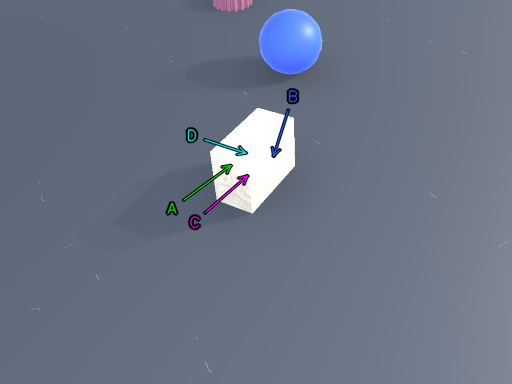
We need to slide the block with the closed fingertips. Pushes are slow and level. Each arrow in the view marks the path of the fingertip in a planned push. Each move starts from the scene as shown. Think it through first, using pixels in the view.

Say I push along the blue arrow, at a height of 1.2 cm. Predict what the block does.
Center of mass: [255, 159]
Path: [288, 109] to [273, 156]
Looking along the push, its line passes 0.9 cm left of the center of mass.
Pushing on the left turns it clockwise.
Answer: It slides, and turns clockwise by about 20° (seen from above).

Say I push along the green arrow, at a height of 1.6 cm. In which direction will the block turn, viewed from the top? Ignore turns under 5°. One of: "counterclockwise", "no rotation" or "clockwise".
Center of mass: [255, 159]
Path: [183, 200] to [231, 165]
Looking along the push, its line passes 1.0 cm left of the center of mass.
Pushing on the left turns it clockwise.
Answer: clockwise
